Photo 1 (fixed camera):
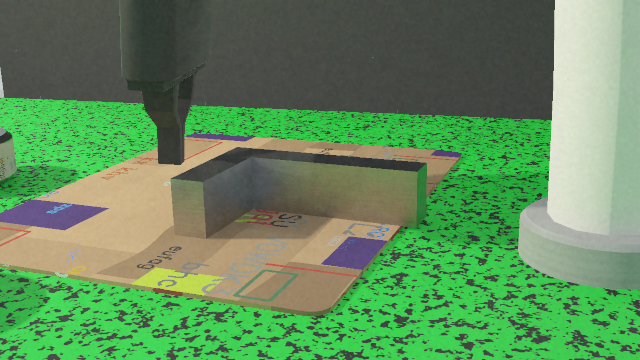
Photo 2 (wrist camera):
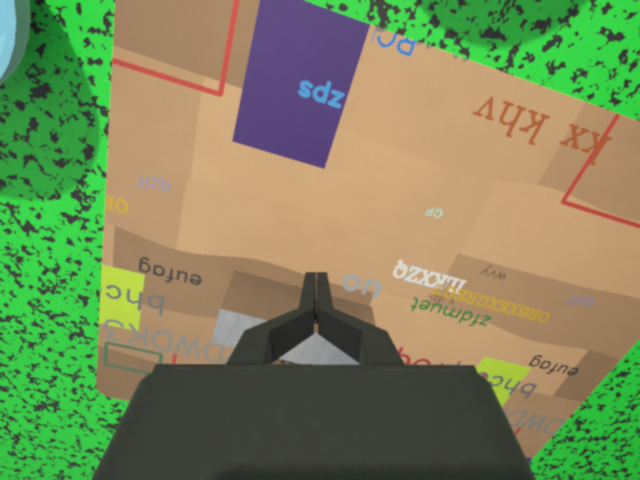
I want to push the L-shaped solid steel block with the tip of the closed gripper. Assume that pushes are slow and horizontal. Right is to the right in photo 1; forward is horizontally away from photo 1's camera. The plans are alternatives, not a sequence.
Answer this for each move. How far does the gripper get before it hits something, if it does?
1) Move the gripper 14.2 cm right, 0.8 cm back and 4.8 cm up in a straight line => All the way
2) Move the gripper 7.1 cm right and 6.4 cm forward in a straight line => About 3.9 cm
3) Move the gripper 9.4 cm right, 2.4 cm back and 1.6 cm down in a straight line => About 1.8 cm
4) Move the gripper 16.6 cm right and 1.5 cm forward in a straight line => About 1.9 cm
